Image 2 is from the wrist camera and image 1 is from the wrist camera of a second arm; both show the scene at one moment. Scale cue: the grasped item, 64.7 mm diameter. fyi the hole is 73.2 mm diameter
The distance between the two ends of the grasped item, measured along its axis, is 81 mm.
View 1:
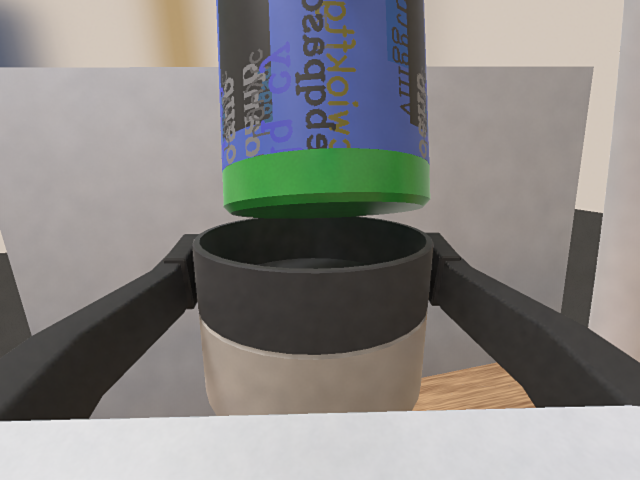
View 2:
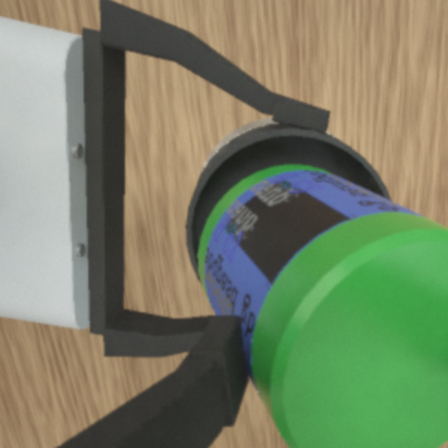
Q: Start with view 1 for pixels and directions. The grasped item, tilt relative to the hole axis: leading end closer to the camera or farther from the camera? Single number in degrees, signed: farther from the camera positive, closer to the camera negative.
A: -13.9
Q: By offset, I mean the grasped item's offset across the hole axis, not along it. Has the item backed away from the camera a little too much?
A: No
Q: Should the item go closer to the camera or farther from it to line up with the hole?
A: Farther
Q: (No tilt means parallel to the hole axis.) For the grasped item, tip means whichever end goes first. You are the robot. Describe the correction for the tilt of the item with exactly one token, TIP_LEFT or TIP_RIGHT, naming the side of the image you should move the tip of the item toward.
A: TIP_LEFT
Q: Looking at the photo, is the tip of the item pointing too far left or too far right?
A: It's pointing too far right.
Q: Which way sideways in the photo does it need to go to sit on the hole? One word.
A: left
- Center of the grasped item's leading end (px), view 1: (326, 212)
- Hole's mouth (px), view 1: (313, 233)
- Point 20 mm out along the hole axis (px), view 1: (313, 173)
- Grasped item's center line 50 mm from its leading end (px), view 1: (321, 59)
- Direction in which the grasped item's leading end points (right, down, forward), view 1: [0.03, 1.00, 0.01]
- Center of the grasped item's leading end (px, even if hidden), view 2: (291, 257)
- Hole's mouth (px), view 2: (296, 241)
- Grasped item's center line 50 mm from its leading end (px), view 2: (351, 314)
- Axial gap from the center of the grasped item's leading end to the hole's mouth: 7.5 mm
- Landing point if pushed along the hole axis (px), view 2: (289, 251)
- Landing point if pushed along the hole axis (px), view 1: (326, 234)
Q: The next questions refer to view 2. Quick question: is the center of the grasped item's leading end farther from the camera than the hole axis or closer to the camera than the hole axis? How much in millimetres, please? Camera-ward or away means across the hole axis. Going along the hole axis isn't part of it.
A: Farther, 2.8 mm
